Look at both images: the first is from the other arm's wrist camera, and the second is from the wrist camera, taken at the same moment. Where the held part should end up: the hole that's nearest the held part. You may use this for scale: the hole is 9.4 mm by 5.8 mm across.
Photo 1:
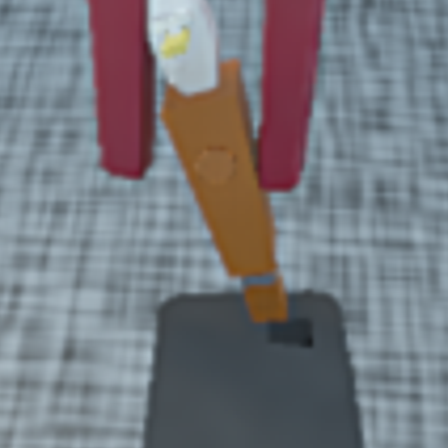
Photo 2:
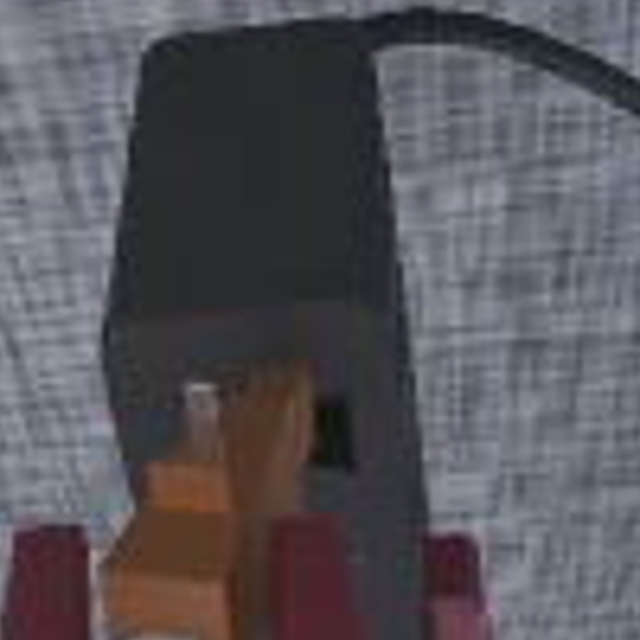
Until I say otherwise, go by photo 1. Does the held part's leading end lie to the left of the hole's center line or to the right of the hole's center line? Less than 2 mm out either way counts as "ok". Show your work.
Leading end at (270, 310), hole at (289, 332)
Gap along the axis ≈ 0.7 mm
Pushed straight in, it lands at (270, 315)
Its miss has a component of 19.0 px to the left
Scale that way ≈ 7.28 px/mm
Offset = 19.0 / 7.28 = 2.6 mm
Answer: Left

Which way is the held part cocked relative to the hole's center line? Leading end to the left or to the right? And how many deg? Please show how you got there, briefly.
Leading end at (270, 310)
30 mm back along its center line: (209, 111)
If it were straight, that would be at (263, 104)
The difference has a component of 54.2 px to the left
At about 7.73 px/mm, that's 54.2 / 7.73 = 7.0 mm
Its back end leans asin(7.0 / 30) = 13° that way, so its leading end points to the right
Answer: Right, 13°

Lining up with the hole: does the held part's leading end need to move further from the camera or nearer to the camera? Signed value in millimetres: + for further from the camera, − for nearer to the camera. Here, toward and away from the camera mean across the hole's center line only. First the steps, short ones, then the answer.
Photo 1: leading end at (270, 310), hole at (289, 332)
Photo 2: leading end at (285, 395), hole at (320, 436)
Let g be the gap along the axis, d the offset away from photo 1's camera, and s the offset to the right in photo 1
s ≈ -2.6 mm
In photo 1 it looks 3.0 mm out along the axis: 0.89 g + 0.45 d = 3.0
In photo 2 it looks -3.5 mm out along the axis: 0.62 g - 0.78 d - 0.07 s = -3.5
Solving: g = 0.7 mm, d = 5.3 mm
Answer: -5.3
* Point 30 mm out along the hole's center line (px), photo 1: (284, 120)
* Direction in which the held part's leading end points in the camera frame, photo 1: [0.33, 0.82, 0.46]
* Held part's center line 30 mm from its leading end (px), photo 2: (188, 633)
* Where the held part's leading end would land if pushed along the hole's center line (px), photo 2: (285, 391)
